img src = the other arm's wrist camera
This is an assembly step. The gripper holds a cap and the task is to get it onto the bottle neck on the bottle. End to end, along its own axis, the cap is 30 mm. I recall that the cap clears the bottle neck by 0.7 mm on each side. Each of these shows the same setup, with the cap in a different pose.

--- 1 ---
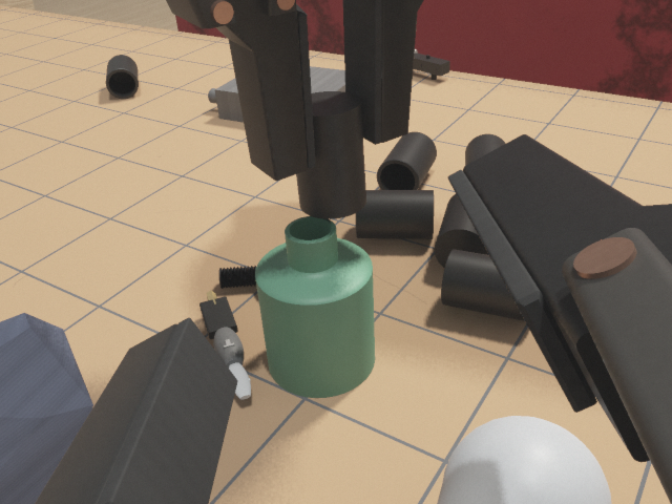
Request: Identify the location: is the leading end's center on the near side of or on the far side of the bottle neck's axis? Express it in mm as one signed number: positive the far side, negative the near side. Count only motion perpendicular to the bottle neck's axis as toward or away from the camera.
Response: 10.5

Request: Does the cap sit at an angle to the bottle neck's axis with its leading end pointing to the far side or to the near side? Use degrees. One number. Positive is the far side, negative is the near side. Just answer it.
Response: -2
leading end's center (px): (333, 203)

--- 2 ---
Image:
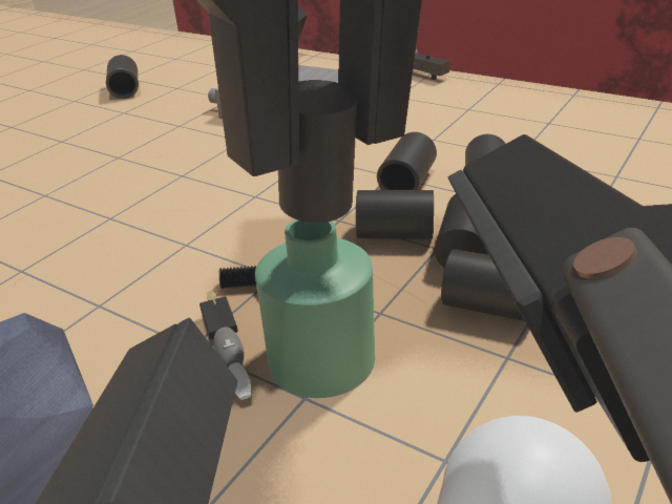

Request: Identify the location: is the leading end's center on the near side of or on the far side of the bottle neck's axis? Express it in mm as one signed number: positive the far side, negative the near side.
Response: -3.9

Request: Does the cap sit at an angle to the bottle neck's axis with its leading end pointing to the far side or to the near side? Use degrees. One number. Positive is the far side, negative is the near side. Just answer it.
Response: 4
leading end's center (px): (315, 202)

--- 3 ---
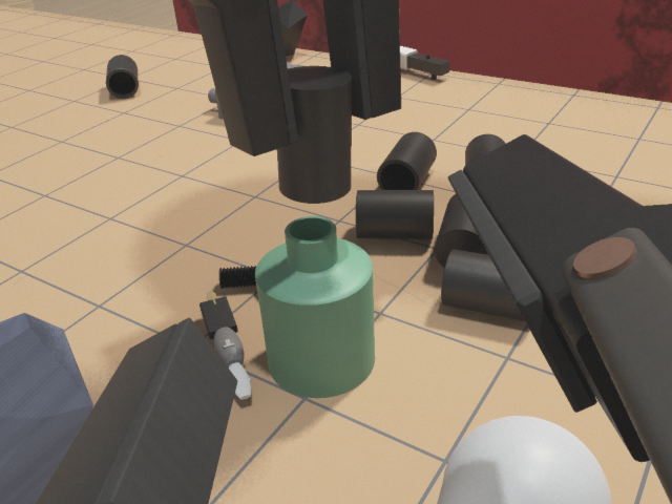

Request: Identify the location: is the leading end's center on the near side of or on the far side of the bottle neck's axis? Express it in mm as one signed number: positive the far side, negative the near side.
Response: 1.3

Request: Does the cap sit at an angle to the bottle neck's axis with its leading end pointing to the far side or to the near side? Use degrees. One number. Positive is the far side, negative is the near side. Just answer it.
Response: -2
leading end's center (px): (315, 187)

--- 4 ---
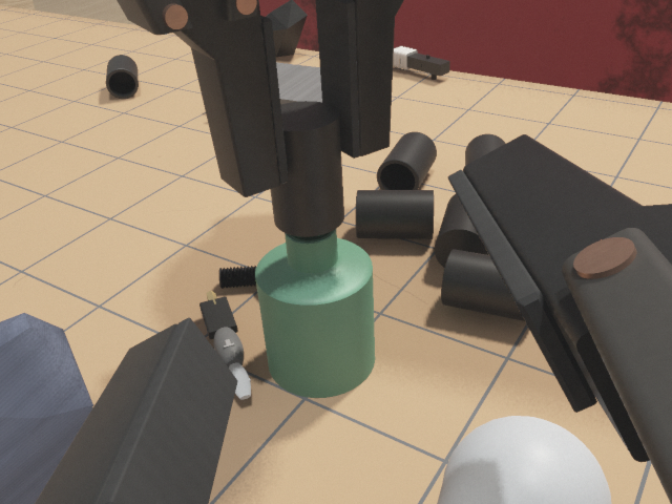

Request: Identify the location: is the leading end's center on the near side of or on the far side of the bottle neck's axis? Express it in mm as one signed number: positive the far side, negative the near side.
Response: 0.0

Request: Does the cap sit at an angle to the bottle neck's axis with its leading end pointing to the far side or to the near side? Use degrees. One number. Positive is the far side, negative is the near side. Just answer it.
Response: 0
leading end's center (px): (309, 218)

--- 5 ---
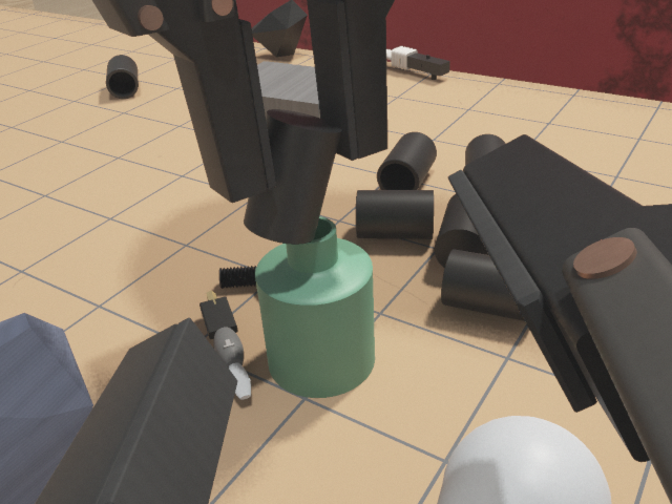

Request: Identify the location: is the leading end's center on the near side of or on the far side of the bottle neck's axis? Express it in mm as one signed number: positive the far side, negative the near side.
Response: -4.6

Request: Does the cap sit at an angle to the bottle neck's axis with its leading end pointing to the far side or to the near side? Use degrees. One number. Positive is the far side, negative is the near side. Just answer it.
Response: -10
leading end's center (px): (278, 229)

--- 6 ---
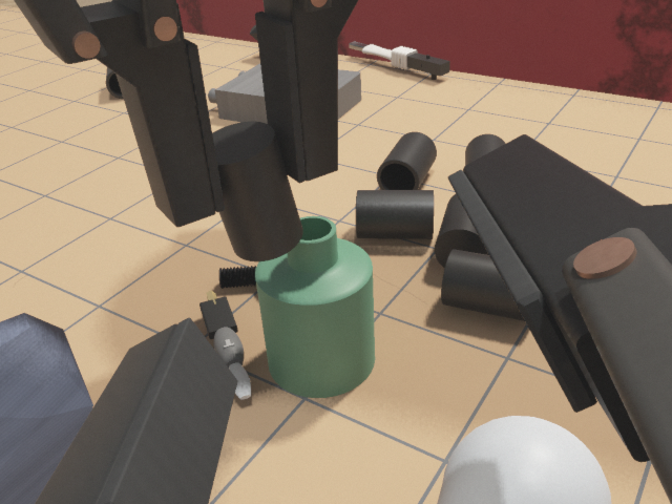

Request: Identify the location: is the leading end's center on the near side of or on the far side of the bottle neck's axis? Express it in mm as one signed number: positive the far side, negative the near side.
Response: -5.6

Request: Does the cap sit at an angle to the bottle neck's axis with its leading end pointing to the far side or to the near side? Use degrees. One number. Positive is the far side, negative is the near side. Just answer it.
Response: 5
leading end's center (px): (268, 238)

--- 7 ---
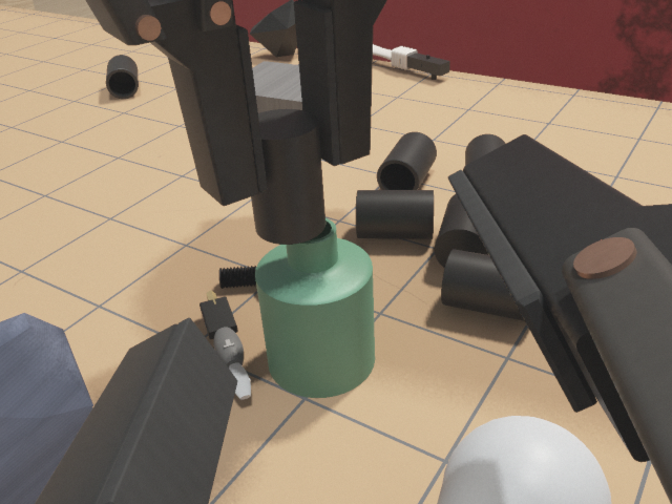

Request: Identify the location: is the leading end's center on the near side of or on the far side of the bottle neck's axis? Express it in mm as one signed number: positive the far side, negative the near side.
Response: -0.5

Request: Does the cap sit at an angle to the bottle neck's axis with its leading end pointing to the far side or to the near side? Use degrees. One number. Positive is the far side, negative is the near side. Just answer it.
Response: 0
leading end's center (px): (290, 226)
